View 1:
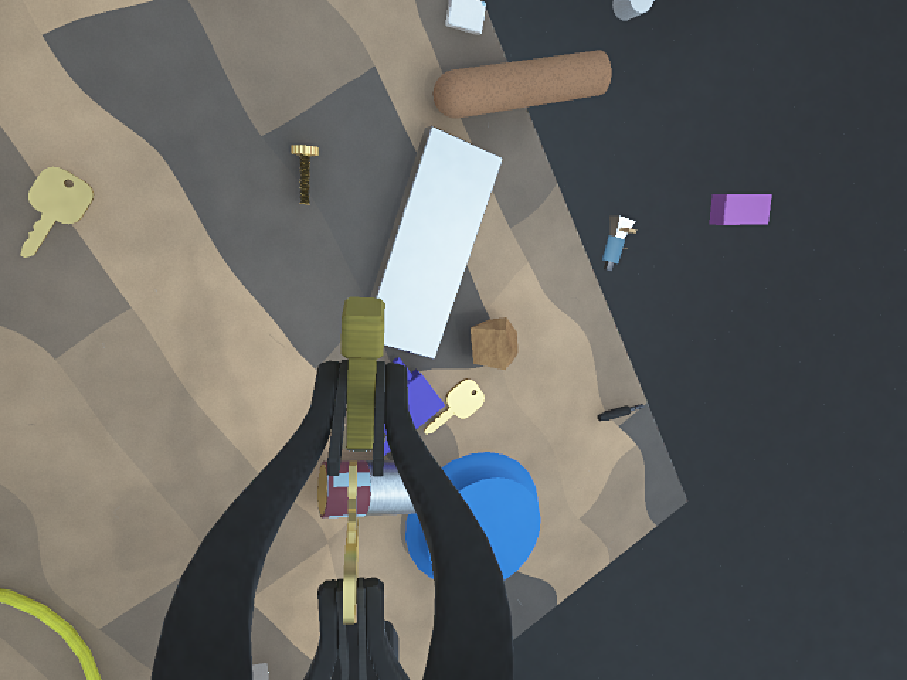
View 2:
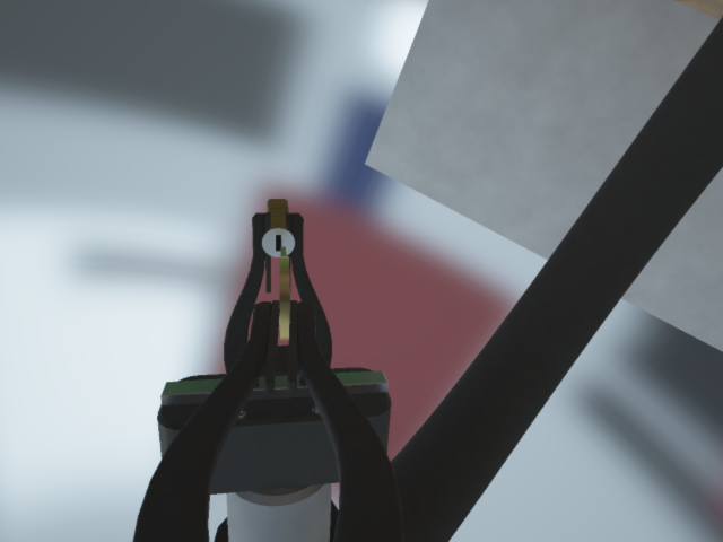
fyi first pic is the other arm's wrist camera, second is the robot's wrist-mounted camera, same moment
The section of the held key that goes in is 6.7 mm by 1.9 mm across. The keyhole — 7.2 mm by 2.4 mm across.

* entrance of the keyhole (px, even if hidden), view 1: [360, 437]
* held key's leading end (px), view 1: [352, 463]
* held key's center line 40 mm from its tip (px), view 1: [351, 584]
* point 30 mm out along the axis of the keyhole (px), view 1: [357, 533]
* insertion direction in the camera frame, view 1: [0.09, -0.92, -0.38]
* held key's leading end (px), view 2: [283, 251]
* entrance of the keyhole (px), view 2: [278, 243]
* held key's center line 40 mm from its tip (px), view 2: [284, 306]
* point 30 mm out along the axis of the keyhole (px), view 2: [279, 279]
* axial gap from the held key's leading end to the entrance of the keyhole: 7.9 mm
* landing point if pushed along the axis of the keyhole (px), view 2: [282, 242]
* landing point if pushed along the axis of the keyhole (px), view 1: [353, 436]

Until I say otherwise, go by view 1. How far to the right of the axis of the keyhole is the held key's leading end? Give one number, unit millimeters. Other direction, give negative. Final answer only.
-1.7

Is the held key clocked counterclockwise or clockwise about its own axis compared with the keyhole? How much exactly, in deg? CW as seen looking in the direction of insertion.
0°

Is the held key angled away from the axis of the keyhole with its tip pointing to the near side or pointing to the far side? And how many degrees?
0°

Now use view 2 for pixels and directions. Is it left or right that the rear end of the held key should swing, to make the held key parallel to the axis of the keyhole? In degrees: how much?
0°

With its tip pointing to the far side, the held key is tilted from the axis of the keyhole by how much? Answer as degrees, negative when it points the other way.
0
